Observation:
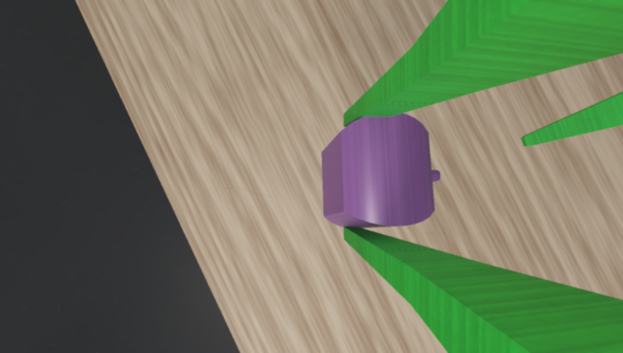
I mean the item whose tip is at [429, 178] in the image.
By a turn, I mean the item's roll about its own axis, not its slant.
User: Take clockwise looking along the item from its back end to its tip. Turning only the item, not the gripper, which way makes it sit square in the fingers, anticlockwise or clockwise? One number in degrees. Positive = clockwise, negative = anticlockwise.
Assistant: 9.2
